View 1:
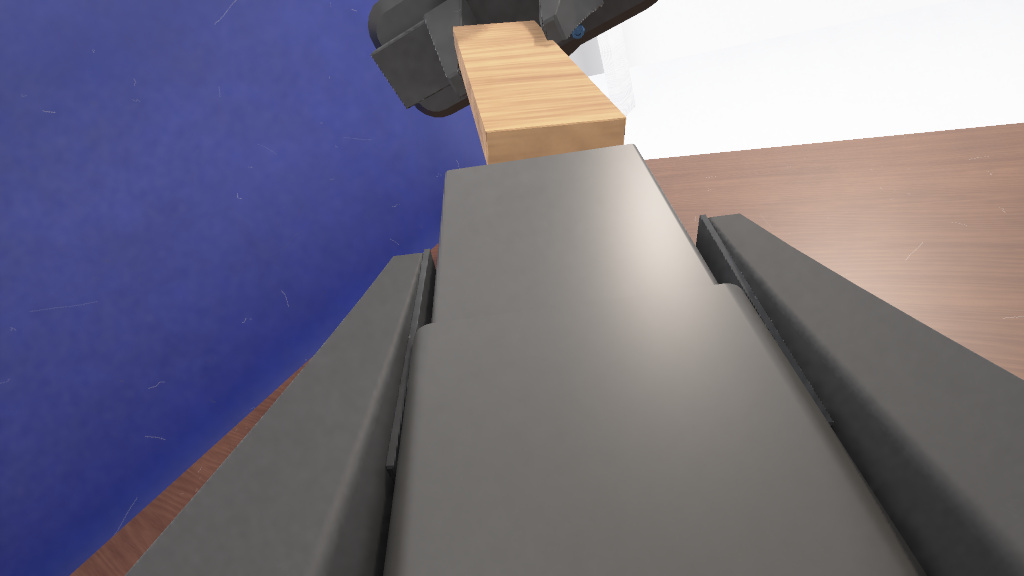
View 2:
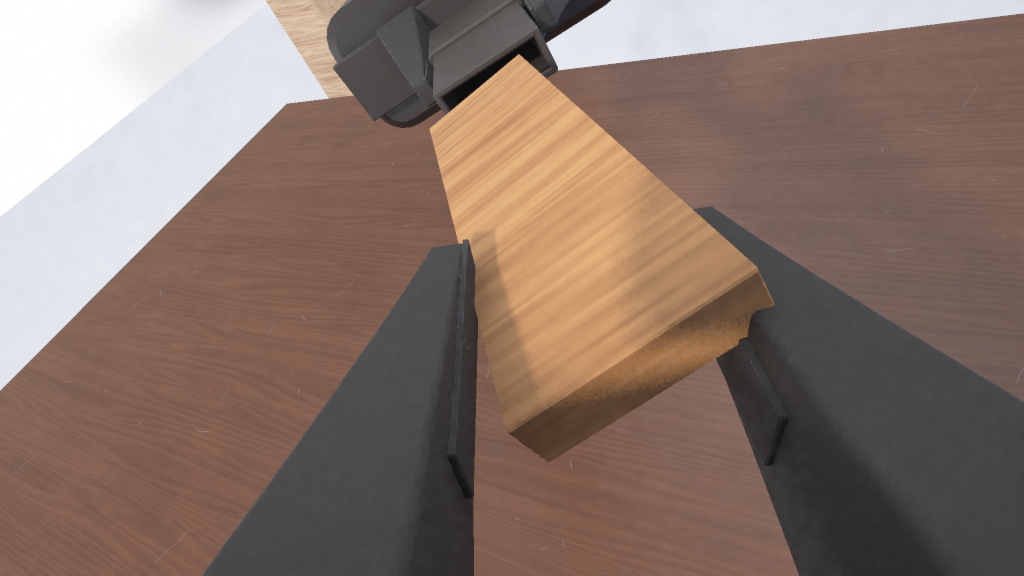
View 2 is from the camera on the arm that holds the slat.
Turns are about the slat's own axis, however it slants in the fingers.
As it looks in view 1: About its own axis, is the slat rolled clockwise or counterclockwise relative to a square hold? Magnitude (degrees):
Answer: 26 deg clockwise

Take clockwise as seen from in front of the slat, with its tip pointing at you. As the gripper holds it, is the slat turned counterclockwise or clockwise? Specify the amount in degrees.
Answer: 26 deg clockwise
